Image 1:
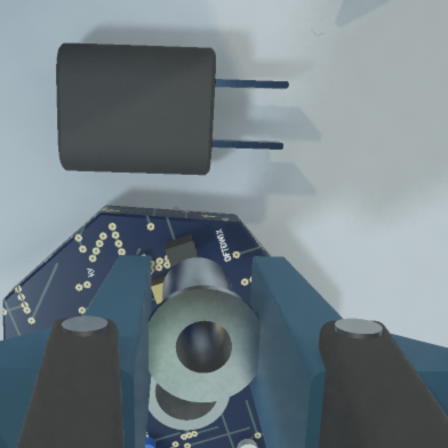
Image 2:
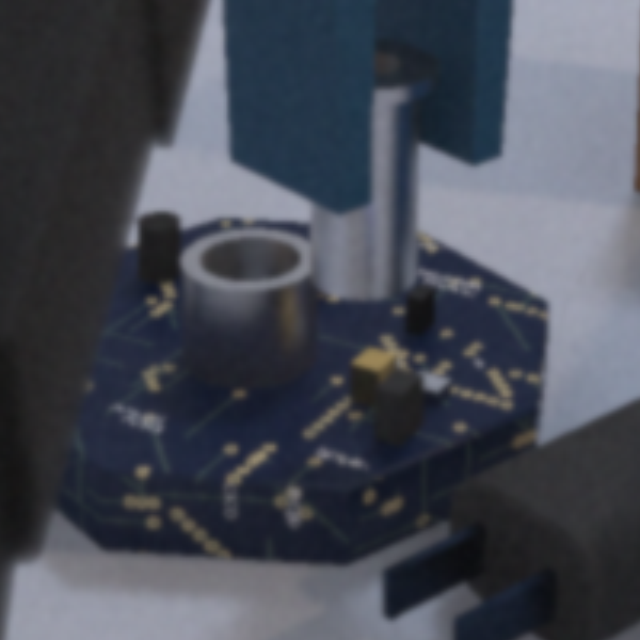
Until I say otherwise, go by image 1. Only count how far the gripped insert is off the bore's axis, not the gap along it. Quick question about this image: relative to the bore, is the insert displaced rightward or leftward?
It's displaced rightward.
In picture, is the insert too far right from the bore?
Yes
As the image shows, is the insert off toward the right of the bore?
Yes
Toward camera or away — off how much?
25.6 mm toward the camera.
